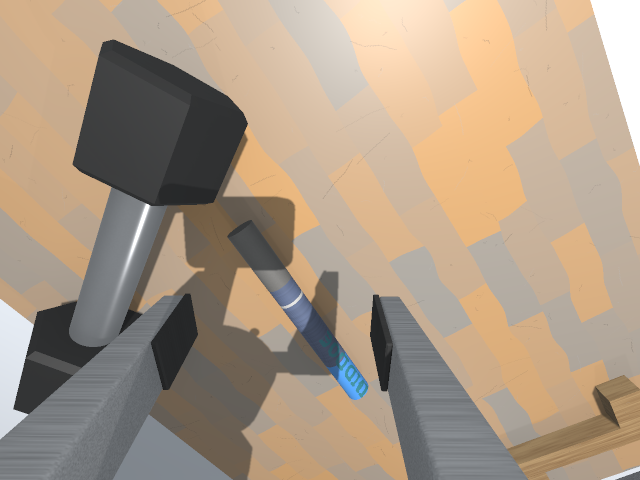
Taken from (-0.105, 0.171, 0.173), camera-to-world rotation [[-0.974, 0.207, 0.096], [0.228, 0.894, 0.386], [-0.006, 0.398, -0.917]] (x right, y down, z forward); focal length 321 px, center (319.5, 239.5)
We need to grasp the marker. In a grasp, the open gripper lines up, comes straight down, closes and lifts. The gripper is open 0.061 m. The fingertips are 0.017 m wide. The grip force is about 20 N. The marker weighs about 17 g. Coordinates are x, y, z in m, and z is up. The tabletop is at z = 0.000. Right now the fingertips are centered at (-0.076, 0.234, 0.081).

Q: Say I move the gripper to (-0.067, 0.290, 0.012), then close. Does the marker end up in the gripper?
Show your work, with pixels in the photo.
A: Open fingertips: (255, 321) and (355, 321)
Their height above the table: 0.012 m
Way in: clear.
The fingers overlap it by 0.004 m from their tips.
They meet a corner or a slope.
That's too steep for friction to hold.
Answer: No
